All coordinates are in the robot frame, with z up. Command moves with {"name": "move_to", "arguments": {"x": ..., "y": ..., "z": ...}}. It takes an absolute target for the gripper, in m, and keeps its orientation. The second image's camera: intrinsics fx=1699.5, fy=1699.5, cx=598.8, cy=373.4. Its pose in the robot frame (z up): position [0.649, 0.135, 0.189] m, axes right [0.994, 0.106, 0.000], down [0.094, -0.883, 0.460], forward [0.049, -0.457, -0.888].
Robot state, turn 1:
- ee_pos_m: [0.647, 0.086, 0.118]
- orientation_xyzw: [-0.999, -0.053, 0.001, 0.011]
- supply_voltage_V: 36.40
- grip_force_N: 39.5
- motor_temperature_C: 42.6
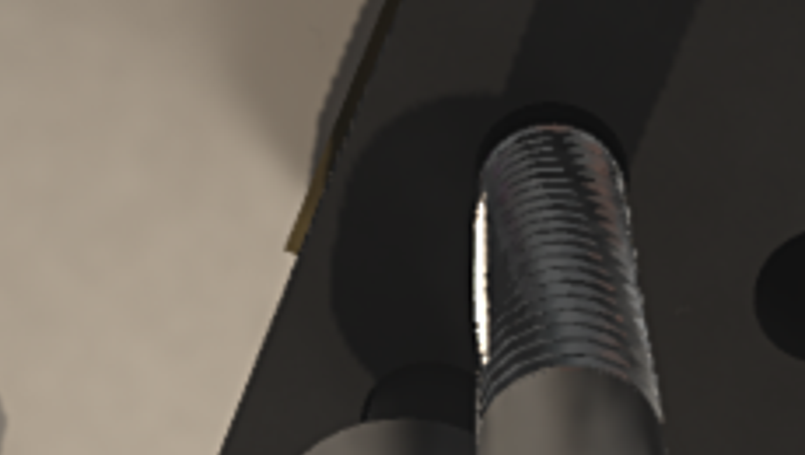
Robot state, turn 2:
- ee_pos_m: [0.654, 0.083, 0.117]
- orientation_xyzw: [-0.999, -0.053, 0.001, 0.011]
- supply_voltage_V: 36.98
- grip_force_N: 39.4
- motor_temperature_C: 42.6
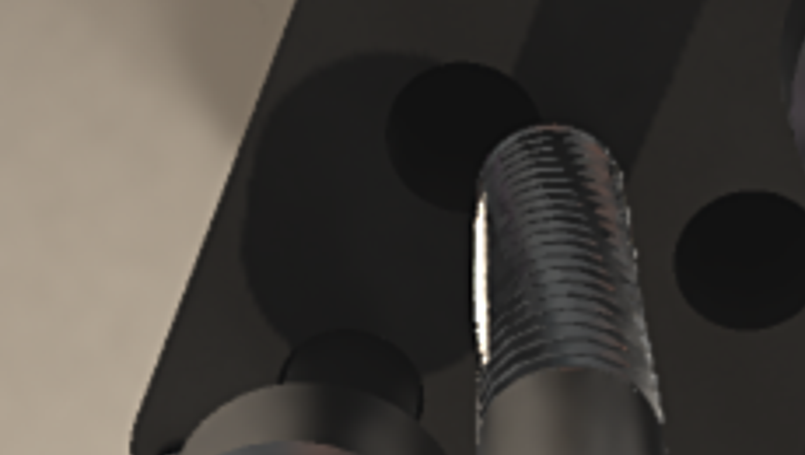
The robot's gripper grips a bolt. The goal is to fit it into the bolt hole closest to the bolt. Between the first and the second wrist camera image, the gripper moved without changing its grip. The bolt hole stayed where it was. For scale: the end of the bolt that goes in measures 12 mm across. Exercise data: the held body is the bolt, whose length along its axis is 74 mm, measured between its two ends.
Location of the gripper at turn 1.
[0.647, 0.086, 0.118]
